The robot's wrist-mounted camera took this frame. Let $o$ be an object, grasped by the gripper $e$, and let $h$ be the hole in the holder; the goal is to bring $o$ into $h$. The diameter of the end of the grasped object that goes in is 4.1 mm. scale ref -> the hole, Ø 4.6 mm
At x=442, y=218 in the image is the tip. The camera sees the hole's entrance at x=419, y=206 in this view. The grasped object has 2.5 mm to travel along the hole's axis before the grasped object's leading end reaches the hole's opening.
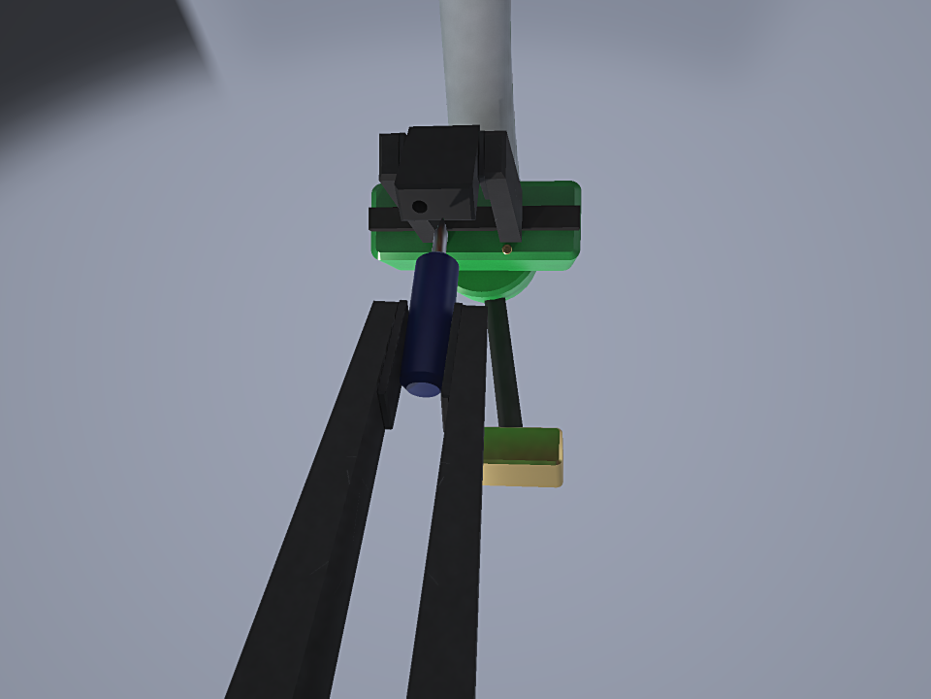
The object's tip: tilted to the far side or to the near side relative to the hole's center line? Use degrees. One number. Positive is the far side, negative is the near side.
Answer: -8

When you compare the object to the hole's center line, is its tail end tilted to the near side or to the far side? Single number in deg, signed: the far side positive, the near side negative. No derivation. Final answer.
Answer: 8

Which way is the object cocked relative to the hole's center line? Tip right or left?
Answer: Left

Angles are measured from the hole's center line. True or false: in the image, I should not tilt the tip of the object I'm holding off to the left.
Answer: True

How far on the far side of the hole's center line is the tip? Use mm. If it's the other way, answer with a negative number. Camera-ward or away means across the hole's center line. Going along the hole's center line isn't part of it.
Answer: 0.5

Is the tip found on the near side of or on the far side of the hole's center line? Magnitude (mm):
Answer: Far side, 0.5 mm
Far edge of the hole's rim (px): x=418, y=212
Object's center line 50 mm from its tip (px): x=426, y=364
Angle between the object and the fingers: 13 degrees
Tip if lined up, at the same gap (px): x=418, y=212
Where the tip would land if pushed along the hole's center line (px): x=443, y=213
